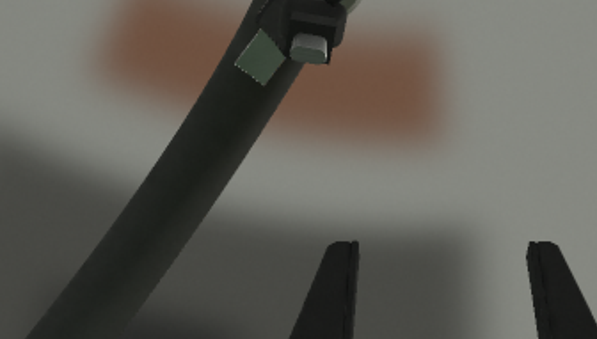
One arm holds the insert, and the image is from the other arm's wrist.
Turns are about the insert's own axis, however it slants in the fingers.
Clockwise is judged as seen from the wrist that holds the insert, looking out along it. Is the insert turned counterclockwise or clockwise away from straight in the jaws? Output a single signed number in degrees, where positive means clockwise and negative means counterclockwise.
+28
